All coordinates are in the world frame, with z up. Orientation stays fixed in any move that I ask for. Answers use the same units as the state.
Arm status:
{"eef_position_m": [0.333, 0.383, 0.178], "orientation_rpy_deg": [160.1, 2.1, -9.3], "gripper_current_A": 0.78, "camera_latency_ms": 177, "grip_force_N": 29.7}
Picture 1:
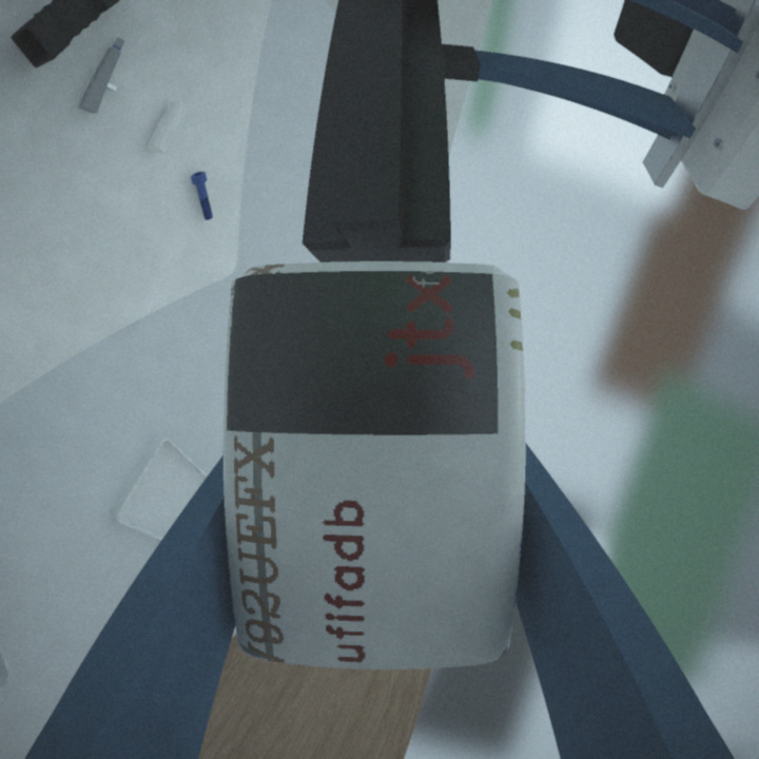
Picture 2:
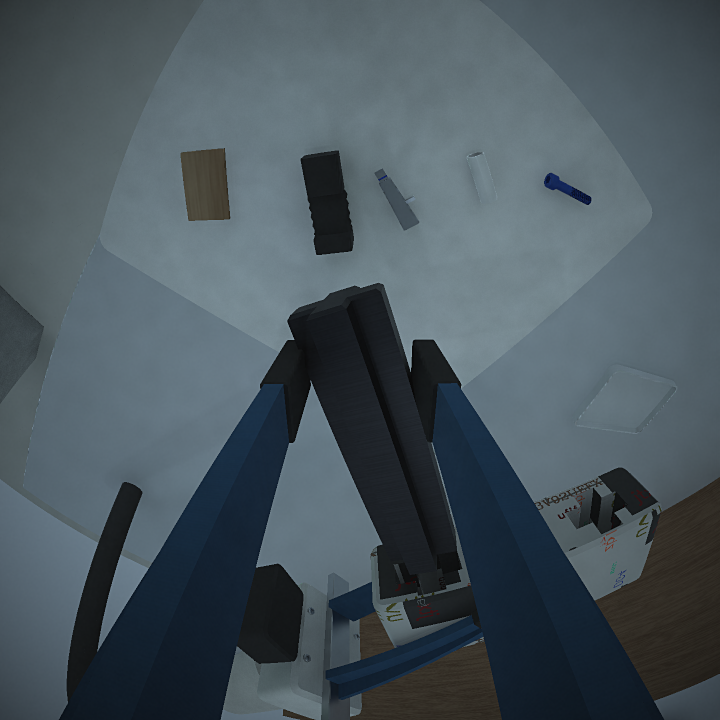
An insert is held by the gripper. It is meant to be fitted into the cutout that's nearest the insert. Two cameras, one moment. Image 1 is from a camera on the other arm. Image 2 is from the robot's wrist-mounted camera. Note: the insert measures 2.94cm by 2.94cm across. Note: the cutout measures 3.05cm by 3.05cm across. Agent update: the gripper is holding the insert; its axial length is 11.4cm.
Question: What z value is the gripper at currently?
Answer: 0.178
